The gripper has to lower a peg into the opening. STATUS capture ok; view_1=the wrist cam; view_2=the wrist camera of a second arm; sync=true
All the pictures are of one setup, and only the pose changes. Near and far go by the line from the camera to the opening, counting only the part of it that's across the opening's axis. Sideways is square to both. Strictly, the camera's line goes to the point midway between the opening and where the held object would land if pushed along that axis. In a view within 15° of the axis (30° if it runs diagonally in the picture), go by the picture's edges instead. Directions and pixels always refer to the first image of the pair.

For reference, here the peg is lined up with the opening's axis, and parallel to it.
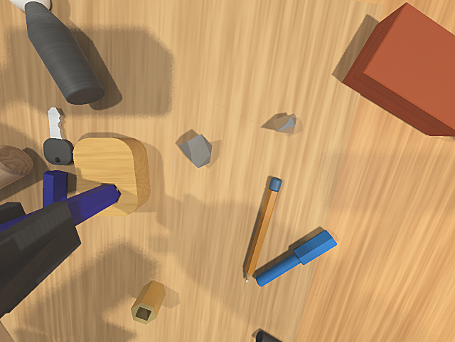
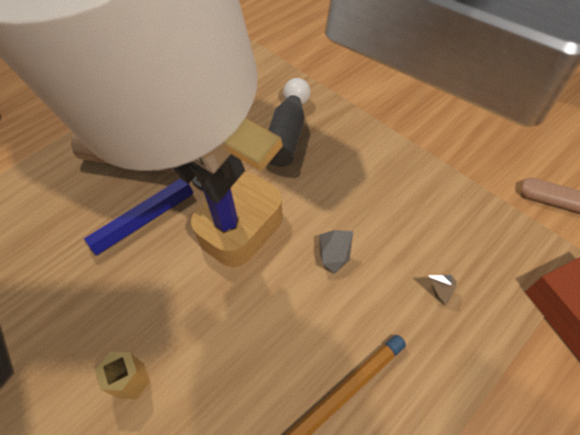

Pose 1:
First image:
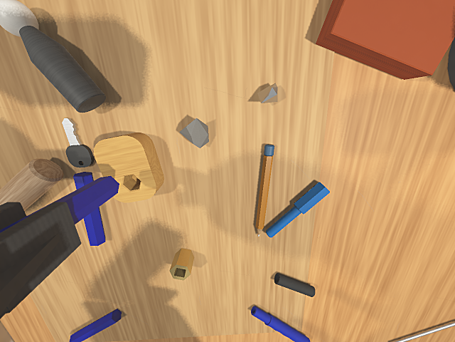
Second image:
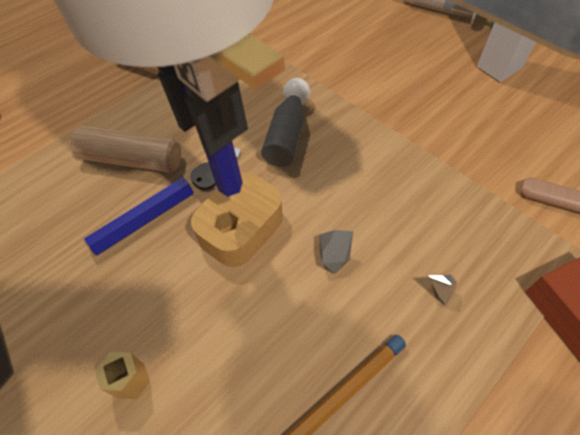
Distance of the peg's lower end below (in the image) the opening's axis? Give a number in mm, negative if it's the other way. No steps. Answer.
-7

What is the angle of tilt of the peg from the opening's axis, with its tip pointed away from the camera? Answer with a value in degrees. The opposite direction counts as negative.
-3

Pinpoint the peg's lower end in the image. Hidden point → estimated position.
(109, 185)

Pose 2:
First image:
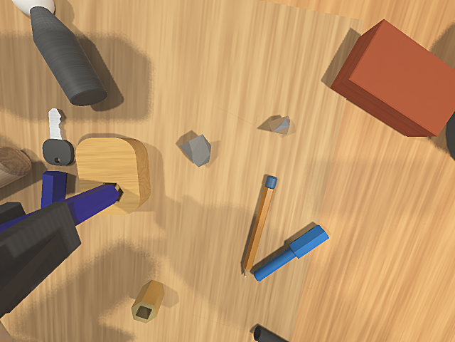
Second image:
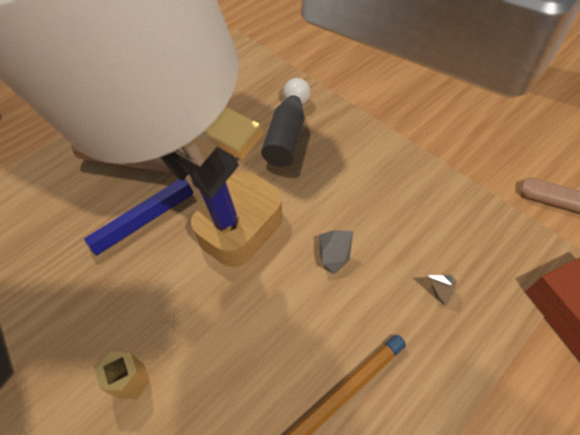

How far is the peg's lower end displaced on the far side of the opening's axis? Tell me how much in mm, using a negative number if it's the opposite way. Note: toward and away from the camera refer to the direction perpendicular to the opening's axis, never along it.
0

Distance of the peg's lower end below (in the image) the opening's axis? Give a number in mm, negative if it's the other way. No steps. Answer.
0

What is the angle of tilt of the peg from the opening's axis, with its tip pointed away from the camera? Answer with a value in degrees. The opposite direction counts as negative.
-3

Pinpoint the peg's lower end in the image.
(109, 193)

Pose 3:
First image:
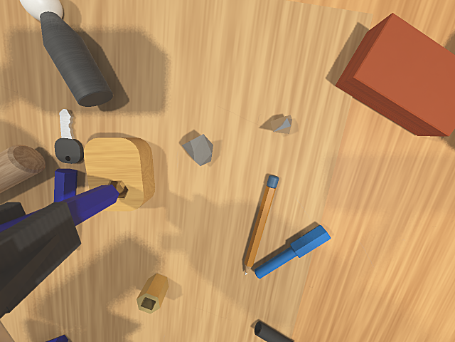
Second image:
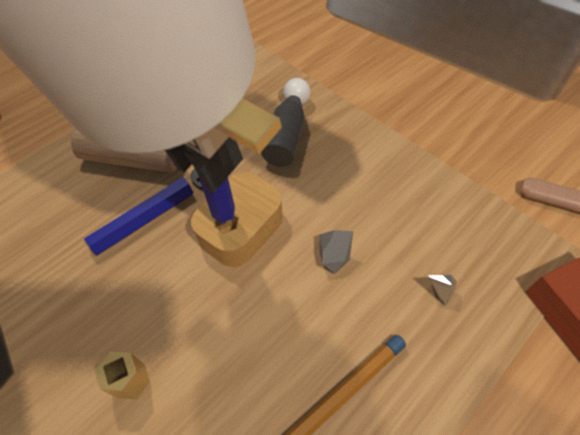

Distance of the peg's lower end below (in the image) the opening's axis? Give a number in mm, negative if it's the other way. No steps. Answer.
0

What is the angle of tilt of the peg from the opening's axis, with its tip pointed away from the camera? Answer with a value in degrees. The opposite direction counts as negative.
0

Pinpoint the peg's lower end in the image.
(109, 193)

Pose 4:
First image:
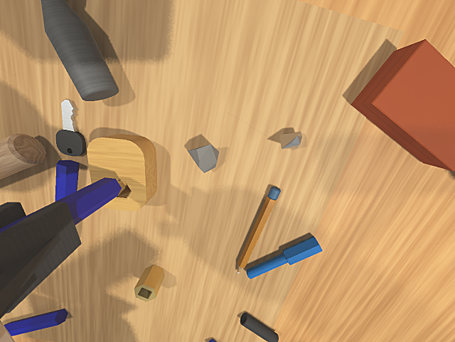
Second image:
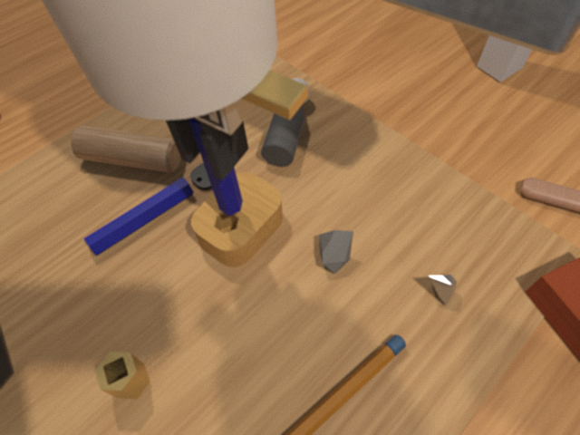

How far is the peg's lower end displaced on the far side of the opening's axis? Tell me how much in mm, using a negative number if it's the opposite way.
-4

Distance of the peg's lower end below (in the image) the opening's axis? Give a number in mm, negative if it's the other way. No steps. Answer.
-5

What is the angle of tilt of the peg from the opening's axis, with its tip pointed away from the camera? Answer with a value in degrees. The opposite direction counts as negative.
-2

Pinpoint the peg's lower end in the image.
(111, 186)

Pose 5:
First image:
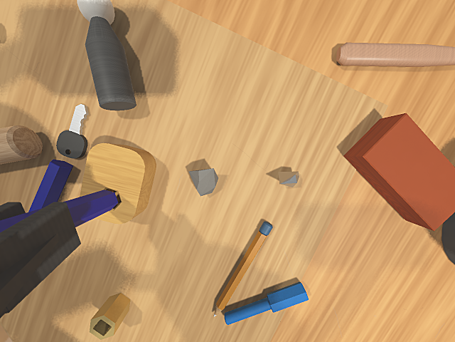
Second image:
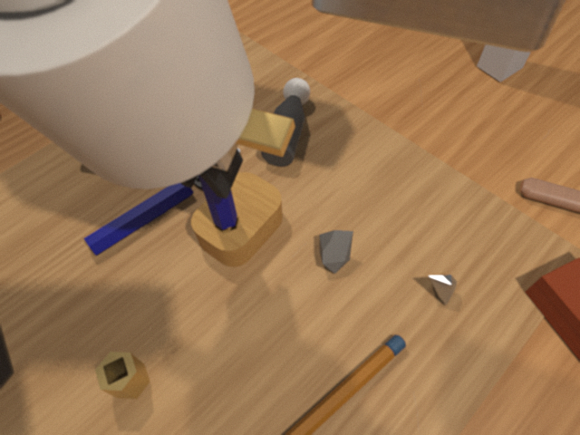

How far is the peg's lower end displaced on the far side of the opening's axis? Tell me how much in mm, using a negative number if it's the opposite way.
0

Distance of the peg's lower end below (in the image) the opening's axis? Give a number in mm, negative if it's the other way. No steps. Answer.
0

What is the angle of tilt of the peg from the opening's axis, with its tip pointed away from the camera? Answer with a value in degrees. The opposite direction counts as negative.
0

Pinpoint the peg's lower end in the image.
(107, 199)
